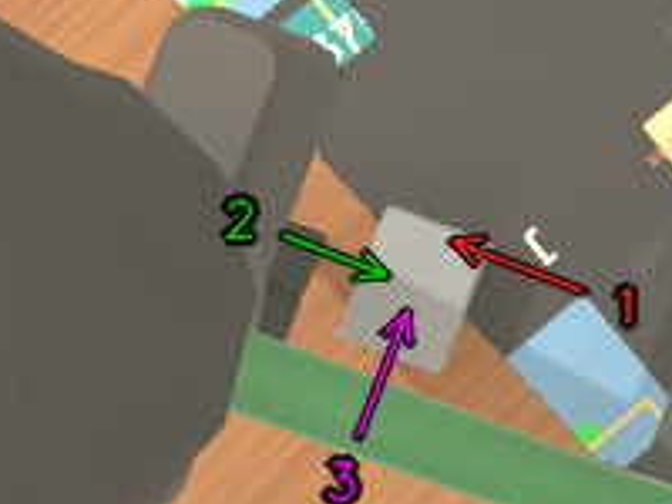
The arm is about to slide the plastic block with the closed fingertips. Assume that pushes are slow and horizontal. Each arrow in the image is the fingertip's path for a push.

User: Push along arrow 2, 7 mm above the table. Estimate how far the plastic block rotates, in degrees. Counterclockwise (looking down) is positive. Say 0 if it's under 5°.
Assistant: 0
